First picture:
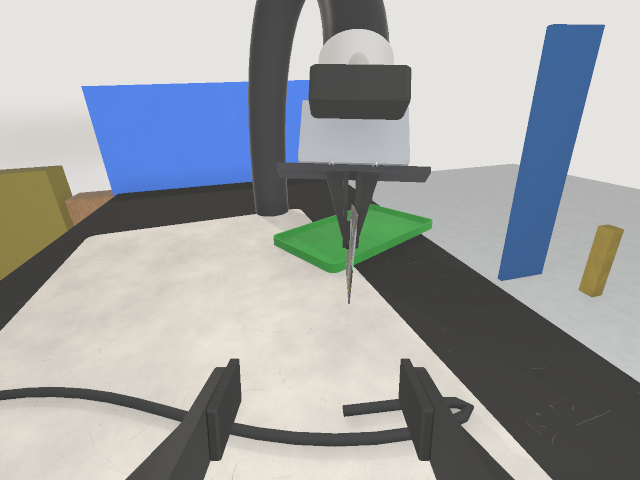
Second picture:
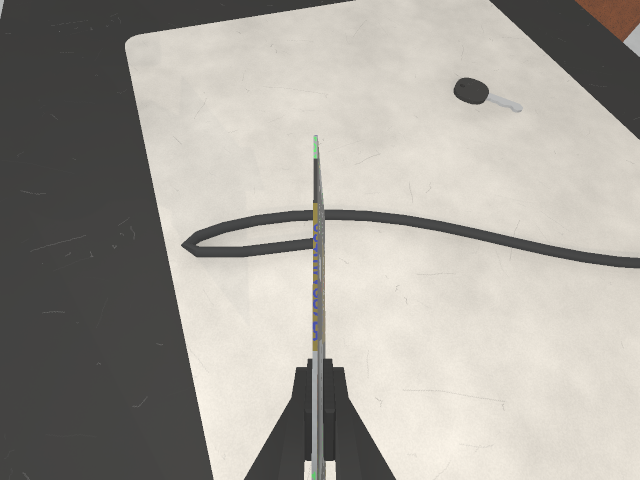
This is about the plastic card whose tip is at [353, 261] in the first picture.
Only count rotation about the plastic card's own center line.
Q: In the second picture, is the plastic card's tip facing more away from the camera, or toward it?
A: Away
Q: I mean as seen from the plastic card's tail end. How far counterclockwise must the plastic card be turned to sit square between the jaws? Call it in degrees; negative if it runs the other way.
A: -2
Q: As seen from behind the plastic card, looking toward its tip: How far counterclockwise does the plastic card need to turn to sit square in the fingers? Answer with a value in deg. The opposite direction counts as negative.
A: -2
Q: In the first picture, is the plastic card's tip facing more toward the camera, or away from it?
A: Toward
